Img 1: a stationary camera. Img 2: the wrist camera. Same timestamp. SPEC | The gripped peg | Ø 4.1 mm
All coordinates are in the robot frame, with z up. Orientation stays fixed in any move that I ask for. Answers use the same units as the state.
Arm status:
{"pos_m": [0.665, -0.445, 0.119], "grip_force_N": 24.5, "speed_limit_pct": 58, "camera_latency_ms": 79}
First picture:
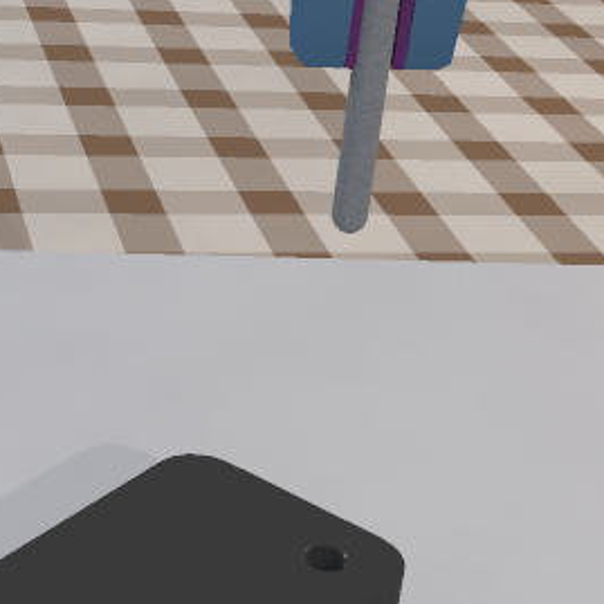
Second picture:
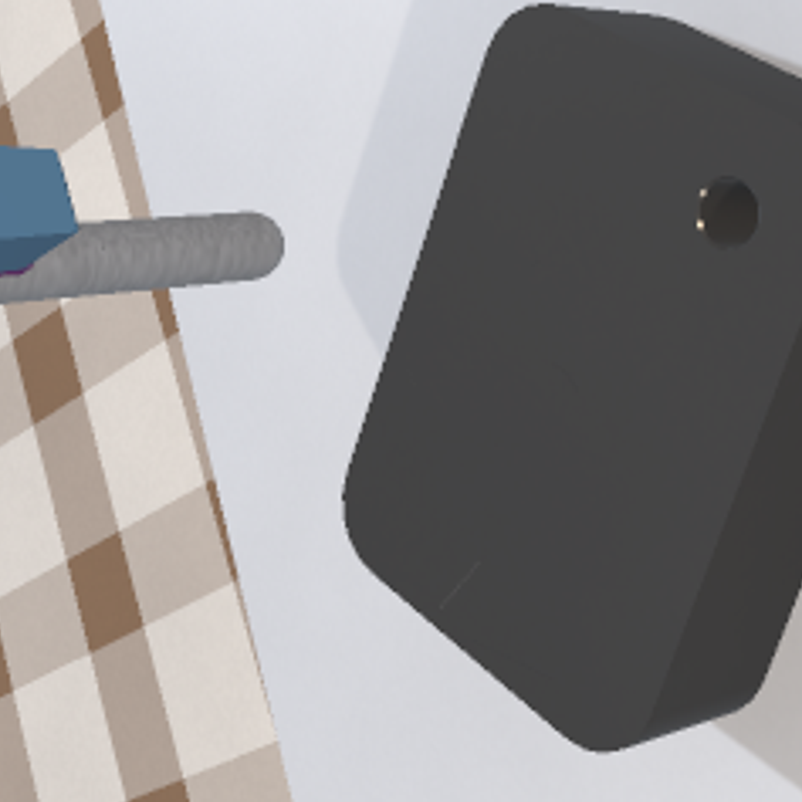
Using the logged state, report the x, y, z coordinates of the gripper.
[0.665, -0.445, 0.119]
